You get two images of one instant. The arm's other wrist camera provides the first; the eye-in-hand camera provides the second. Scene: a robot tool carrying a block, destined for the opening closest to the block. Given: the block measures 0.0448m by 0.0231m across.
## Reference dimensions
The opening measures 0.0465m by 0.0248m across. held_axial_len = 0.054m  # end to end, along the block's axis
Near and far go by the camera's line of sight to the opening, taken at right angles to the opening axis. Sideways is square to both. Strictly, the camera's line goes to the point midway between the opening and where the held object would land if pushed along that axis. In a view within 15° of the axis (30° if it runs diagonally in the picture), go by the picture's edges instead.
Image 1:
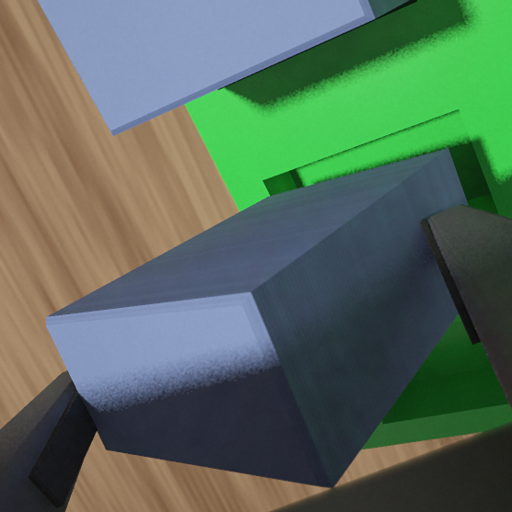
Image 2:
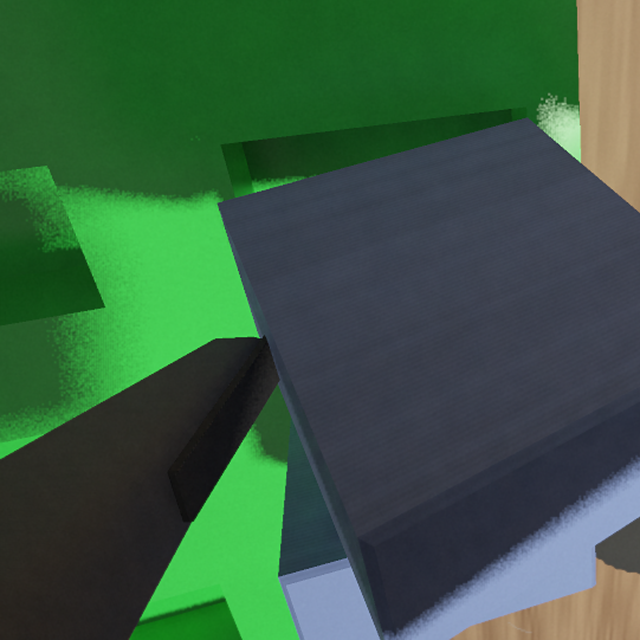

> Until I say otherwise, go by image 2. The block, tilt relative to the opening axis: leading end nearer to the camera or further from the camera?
Nearer

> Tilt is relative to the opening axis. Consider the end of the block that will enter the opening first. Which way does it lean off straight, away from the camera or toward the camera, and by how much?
Toward the camera, 6.9°

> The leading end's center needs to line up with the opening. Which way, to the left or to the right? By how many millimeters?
0 mm

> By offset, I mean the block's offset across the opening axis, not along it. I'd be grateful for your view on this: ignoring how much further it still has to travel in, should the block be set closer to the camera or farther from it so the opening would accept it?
farther

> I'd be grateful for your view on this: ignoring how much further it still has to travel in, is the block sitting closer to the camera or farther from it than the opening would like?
closer
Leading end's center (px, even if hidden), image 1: (369, 227)
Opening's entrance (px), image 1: (376, 198)
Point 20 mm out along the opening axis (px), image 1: (356, 239)
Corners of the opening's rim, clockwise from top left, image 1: (262, 180), (458, 108), (500, 217), (307, 271)
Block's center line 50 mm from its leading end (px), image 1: (183, 374)
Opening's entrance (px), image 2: (393, 193)
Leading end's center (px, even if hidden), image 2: (396, 217)
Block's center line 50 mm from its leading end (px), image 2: (574, 462)
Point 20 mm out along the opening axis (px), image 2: (401, 257)
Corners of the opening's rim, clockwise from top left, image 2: (220, 144), (526, 106), (534, 233), (258, 281)
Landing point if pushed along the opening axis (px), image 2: (391, 184)
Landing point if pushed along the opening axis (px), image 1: (379, 204)
